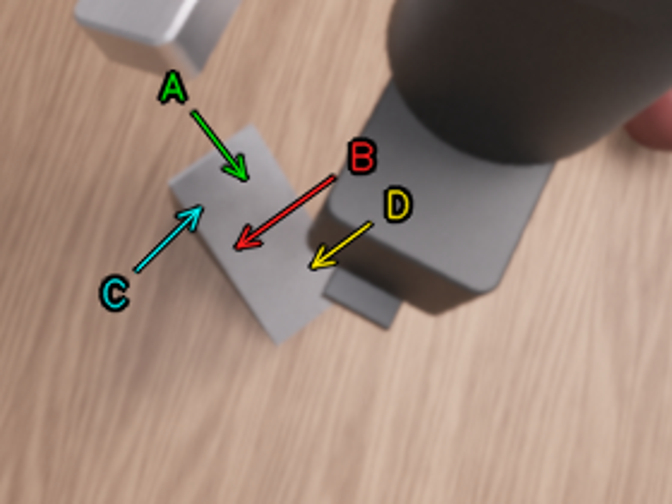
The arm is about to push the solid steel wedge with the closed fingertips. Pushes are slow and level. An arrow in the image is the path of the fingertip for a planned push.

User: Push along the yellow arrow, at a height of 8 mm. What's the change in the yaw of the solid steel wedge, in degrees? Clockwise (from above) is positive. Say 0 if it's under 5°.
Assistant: 21
